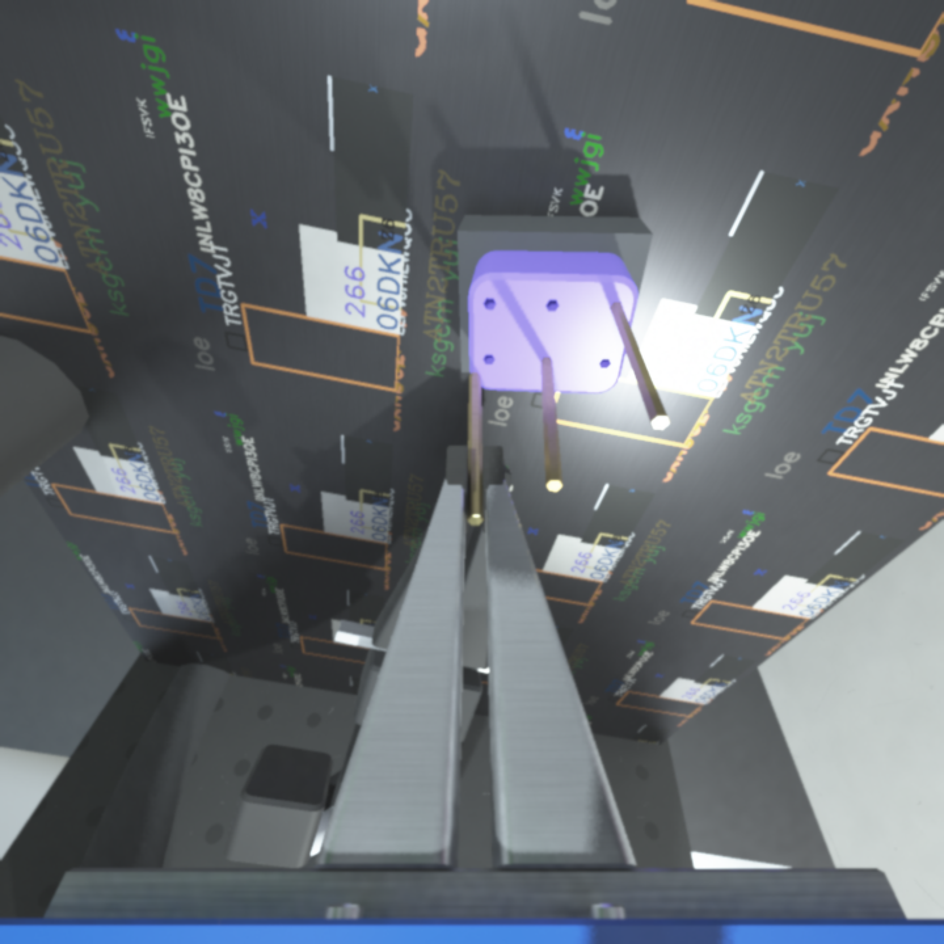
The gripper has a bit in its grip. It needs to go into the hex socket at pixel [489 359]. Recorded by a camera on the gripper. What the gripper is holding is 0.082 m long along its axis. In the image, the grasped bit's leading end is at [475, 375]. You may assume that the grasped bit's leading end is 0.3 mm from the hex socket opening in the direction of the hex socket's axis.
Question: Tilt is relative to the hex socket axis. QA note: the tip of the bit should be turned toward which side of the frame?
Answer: Right
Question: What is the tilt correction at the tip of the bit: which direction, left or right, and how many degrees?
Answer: Right, 5°
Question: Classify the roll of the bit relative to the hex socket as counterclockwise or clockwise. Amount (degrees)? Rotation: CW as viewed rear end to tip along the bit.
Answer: Unclear from this view: somewhere between 26° clockwise and 3° counterclockwise. I'd look again from closer, or from another side.
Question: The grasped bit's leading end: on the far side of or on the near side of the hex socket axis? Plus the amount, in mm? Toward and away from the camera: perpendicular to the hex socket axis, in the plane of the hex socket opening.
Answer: 8.2 mm to the far side
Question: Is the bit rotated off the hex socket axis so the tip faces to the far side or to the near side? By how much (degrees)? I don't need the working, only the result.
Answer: 1° to the near side
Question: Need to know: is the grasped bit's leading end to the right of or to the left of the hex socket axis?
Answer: left
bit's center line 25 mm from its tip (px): [475, 409]
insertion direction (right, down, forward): [0.09, -0.66, 0.75]
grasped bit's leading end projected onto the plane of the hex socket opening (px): [475, 375]
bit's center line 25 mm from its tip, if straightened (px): [469, 407]
